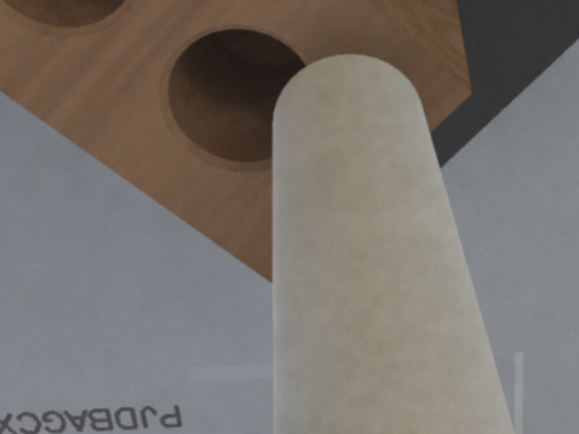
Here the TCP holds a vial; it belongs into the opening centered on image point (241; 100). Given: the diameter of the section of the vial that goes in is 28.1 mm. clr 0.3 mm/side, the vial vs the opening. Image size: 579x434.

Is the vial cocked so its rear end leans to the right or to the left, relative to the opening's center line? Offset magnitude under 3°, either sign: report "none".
right
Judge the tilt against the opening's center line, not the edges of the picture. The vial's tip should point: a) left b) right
b
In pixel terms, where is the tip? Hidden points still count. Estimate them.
(348, 121)
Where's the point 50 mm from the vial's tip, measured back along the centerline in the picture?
(369, 272)
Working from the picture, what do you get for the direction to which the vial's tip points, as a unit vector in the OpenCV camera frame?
[-0.13, -0.47, 0.87]
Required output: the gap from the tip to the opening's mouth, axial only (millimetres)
8.3 mm
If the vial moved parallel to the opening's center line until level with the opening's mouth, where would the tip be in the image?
(349, 102)
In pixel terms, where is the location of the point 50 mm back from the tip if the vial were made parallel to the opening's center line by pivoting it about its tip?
(338, 273)
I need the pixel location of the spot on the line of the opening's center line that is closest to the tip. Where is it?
(236, 120)
